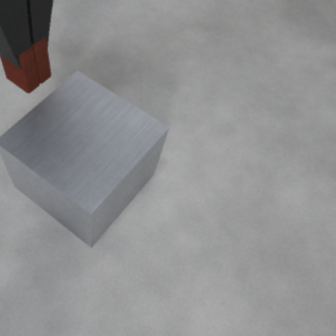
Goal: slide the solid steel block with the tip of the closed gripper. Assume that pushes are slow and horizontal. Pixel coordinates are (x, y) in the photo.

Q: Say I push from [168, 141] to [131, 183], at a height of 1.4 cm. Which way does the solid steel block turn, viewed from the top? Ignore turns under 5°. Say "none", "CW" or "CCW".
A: CW
